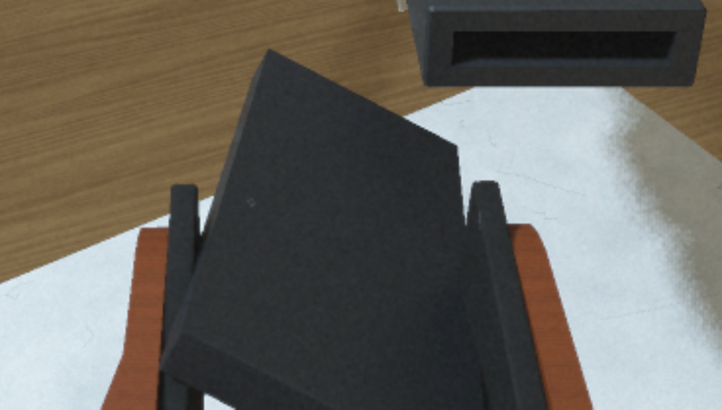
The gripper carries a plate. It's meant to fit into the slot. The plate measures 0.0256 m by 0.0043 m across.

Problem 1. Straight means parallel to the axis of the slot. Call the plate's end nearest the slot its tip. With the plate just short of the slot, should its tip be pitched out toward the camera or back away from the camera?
Out toward the camera
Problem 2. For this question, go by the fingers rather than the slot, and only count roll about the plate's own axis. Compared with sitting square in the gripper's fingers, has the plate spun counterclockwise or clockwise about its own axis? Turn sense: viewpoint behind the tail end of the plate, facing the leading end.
clockwise
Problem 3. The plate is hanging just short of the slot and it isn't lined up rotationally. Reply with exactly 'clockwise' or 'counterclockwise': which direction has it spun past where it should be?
clockwise
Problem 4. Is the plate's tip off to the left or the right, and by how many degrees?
The right, 3°
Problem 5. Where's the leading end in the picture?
(354, 110)
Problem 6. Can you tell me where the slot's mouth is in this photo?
(562, 49)
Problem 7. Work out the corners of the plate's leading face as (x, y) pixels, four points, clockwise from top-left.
(268, 47), (457, 144), (439, 172), (252, 76)
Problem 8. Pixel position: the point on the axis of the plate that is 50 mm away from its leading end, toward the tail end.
(329, 365)
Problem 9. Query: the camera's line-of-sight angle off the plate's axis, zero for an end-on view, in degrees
24°
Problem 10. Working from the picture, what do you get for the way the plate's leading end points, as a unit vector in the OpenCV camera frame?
[0.14, -0.28, 0.95]
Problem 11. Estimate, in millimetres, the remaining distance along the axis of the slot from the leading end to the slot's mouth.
2.4 mm
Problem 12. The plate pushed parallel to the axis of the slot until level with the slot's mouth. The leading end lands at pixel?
(353, 99)
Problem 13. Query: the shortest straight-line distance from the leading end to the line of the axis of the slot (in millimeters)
25.7 mm
